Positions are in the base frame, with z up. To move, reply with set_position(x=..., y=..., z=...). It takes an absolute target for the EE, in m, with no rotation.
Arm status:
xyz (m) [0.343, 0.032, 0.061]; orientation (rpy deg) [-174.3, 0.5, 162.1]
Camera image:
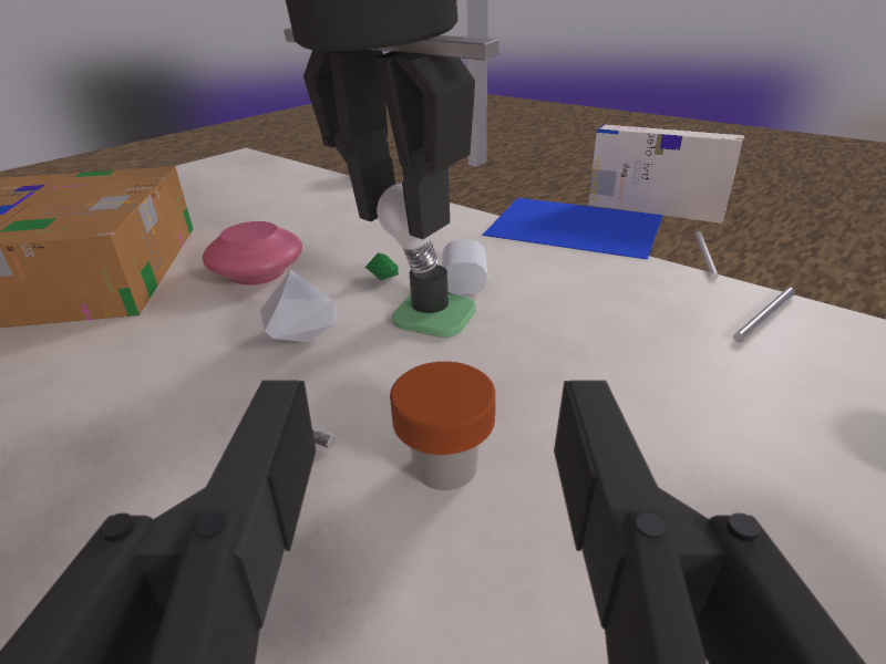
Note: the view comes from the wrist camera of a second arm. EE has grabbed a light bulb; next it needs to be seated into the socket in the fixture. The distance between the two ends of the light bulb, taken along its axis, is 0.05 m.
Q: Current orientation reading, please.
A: [-174.3, 0.5, 162.1]
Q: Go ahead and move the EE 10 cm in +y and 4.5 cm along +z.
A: set_position(x=0.343, y=0.132, z=0.106)
